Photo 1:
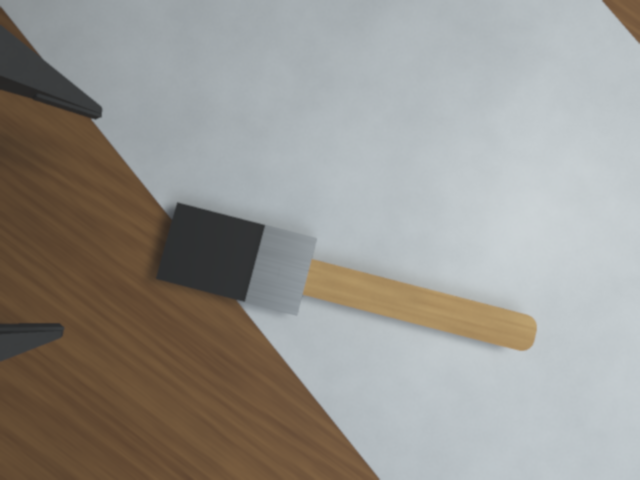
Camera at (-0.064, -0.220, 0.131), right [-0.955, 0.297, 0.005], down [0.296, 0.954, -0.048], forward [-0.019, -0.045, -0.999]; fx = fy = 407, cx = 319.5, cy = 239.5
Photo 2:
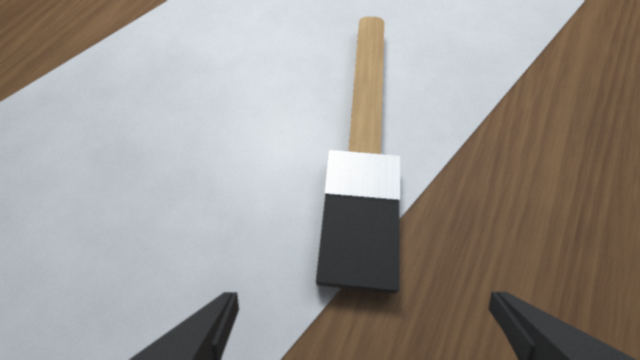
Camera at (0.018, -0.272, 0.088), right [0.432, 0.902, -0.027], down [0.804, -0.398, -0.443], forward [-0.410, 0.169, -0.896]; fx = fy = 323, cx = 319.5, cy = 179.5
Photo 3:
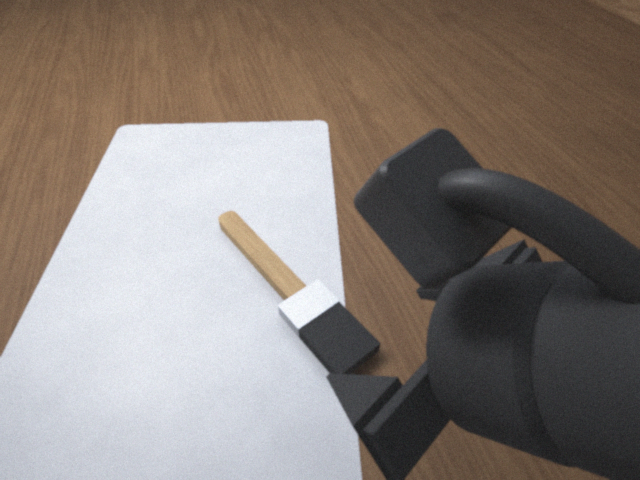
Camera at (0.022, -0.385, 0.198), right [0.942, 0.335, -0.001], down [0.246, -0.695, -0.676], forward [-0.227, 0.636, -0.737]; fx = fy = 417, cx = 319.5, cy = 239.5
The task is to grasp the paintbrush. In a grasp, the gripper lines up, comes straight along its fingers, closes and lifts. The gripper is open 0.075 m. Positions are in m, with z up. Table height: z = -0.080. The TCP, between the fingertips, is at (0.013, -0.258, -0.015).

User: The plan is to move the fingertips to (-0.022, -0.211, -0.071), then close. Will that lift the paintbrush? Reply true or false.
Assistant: false

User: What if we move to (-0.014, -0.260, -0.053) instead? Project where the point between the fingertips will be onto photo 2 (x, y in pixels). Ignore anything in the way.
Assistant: (321, 252)

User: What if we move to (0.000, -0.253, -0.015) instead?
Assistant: (357, 253)

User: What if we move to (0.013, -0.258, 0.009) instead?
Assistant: (372, 288)

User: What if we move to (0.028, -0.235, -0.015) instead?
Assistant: (456, 311)
